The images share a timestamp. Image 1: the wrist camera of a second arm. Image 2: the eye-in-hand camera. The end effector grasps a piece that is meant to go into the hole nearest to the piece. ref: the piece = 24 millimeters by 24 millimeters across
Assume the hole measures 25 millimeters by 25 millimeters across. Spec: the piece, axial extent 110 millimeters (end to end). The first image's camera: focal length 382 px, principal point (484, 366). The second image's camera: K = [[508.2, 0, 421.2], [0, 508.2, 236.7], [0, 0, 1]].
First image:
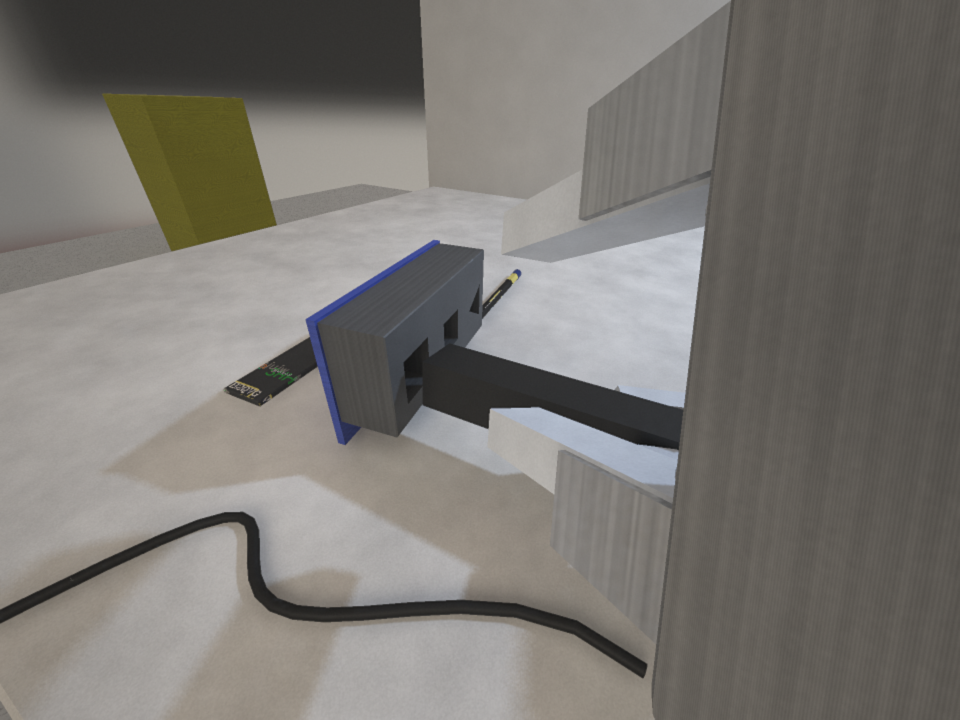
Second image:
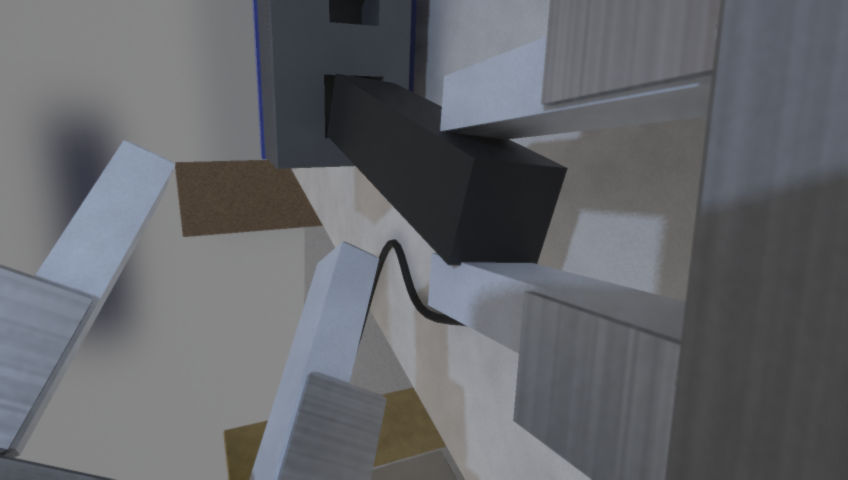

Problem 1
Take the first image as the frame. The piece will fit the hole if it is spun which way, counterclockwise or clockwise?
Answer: counterclockwise
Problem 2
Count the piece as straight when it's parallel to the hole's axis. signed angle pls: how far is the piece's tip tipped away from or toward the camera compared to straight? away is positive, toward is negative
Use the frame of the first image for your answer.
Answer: +6.1°
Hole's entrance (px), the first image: (418, 370)
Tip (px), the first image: (436, 373)
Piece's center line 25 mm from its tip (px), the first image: (481, 388)
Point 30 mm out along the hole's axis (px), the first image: (474, 383)
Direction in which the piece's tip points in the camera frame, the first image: [-0.89, -0.27, 0.36]
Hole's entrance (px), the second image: (354, 107)
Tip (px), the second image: (360, 109)
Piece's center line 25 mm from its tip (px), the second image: (381, 124)
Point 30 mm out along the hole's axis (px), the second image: (379, 113)
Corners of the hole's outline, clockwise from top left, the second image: (324, 74), (383, 76), (382, 137), (325, 138)
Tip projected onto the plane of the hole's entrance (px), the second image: (353, 107)
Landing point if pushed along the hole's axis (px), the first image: (417, 369)
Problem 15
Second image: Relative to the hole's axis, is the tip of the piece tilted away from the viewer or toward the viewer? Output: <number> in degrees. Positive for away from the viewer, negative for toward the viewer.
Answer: -1.1
